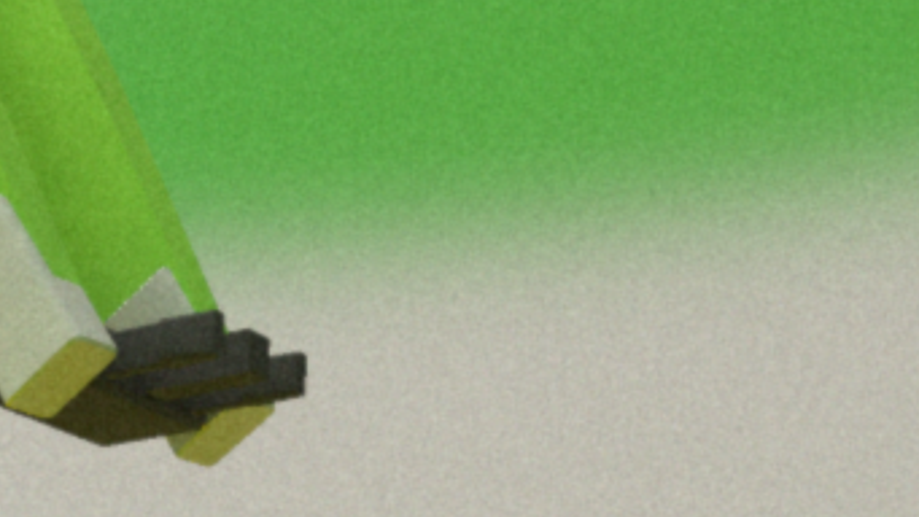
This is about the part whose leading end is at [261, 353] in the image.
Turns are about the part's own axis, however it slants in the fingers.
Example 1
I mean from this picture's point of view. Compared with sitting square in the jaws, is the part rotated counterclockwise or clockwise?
clockwise

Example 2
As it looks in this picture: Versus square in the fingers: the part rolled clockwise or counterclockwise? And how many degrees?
clockwise, 4 degrees
